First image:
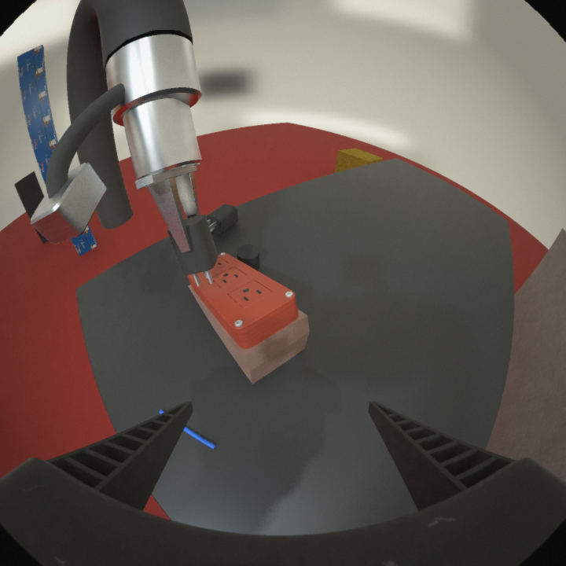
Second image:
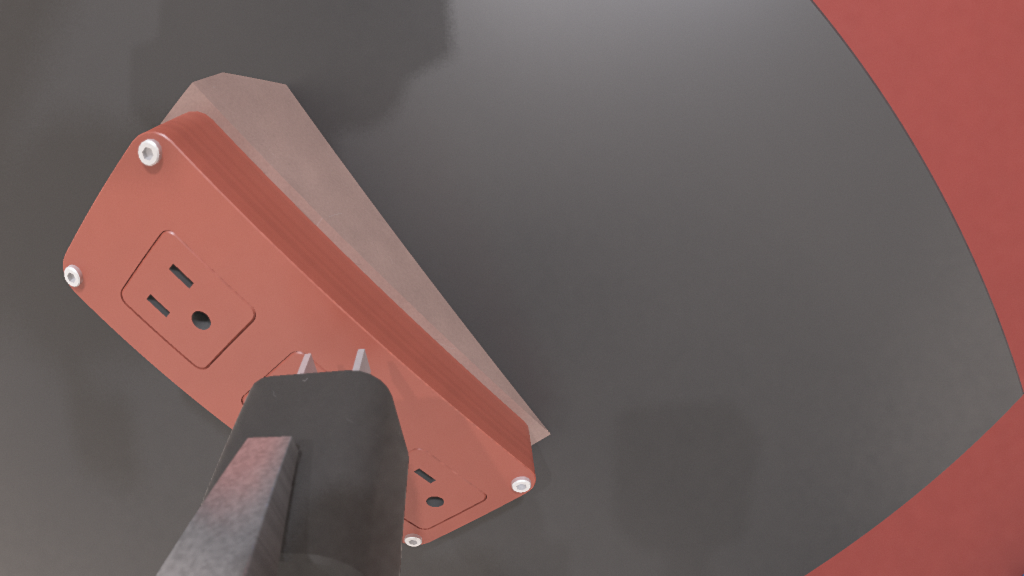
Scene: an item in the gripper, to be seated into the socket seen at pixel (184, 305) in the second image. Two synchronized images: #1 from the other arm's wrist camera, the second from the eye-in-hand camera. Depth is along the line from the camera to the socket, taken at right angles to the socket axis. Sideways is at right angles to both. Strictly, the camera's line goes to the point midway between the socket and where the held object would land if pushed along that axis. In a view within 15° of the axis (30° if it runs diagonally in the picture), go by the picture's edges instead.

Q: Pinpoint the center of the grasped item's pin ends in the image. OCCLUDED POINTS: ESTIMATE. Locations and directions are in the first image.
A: (206, 280)
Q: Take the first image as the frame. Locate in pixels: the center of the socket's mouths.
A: (249, 292)
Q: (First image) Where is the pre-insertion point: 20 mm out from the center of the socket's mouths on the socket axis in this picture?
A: (243, 272)
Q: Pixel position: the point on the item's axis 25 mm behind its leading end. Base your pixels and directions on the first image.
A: (198, 256)
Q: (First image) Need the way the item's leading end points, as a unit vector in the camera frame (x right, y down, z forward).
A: [0.17, 0.84, 0.51]
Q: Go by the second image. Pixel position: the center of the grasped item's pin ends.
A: (343, 379)
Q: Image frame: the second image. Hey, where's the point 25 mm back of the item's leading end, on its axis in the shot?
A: (322, 459)
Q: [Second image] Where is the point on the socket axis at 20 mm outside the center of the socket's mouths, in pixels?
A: (148, 352)
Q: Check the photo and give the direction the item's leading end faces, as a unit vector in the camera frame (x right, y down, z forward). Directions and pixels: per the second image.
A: [-0.08, -0.52, 0.85]
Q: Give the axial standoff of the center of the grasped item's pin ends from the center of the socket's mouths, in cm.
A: 0.89
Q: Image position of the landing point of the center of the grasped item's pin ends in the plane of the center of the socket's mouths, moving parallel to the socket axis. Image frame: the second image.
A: (350, 356)
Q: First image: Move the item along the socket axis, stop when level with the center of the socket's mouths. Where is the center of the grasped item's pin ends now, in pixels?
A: (209, 288)
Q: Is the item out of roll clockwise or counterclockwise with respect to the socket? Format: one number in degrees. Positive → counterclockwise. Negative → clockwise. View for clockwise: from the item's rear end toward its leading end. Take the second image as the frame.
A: -34
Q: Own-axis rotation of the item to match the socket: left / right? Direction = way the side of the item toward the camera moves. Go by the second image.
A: left
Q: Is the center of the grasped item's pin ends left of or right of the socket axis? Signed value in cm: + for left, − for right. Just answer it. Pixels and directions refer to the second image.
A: -4.28
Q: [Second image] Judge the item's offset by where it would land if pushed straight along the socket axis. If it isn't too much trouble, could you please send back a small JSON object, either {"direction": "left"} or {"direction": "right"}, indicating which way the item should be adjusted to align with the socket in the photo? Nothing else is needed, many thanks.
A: {"direction": "left"}
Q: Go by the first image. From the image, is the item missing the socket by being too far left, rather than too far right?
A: Yes
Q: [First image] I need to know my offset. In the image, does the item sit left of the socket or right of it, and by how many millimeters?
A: Left of it, 32.1 mm
